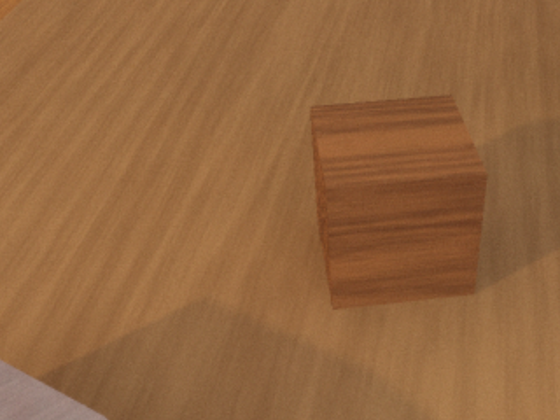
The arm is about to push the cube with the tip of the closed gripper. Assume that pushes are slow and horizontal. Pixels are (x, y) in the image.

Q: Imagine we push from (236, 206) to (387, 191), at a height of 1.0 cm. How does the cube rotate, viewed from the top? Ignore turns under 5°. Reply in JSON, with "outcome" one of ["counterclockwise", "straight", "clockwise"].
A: {"outcome": "clockwise"}
